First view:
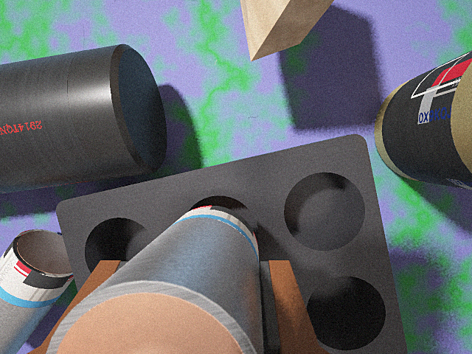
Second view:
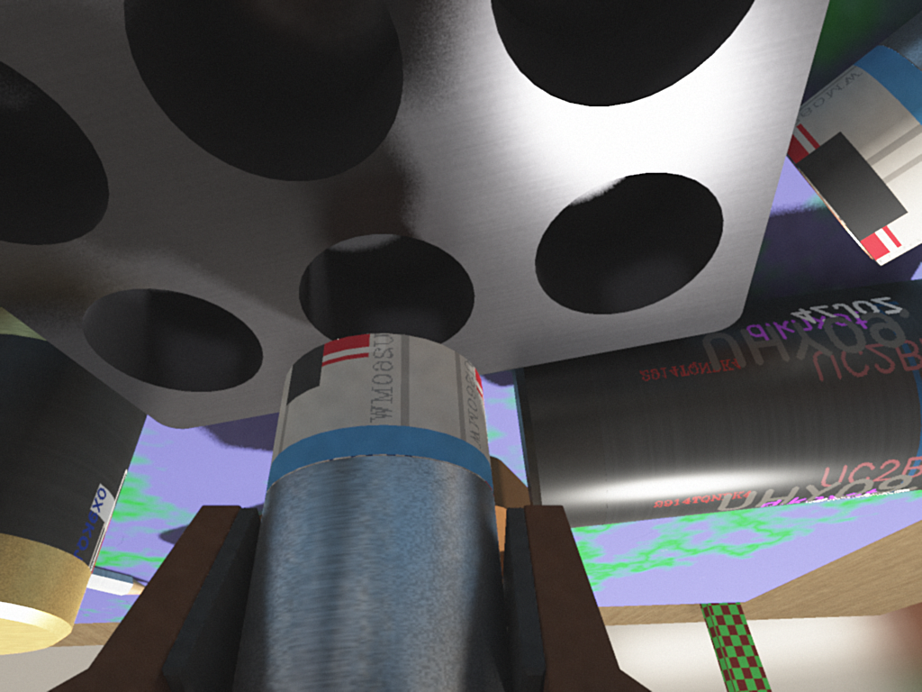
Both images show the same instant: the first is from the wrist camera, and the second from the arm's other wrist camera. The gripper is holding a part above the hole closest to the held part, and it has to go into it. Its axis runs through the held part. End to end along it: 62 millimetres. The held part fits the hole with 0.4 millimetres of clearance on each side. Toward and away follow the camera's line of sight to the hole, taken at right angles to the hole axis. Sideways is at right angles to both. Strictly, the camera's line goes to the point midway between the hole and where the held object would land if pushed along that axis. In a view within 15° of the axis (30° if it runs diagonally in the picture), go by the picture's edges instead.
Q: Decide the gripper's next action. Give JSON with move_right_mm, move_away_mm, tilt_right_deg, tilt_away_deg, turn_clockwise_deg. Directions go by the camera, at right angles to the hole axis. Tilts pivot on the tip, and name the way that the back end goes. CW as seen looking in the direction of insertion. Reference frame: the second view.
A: {"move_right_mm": 0.0, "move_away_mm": -0.1, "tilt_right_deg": 0, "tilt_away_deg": 0, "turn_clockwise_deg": 0}
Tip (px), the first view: [212, 250]
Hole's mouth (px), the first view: [219, 233]
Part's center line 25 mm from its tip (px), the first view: [198, 281]
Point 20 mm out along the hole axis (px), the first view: [212, 249]
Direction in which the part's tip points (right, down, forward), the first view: [0.06, -0.07, 1.00]
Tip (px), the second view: [385, 393]
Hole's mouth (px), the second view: [388, 302]
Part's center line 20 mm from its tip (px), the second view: [382, 507]
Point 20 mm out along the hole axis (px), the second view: [385, 387]
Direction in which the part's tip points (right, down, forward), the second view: [-0.06, -0.78, 0.62]
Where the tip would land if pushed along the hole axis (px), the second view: [388, 302]
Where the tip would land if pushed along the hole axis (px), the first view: [219, 233]
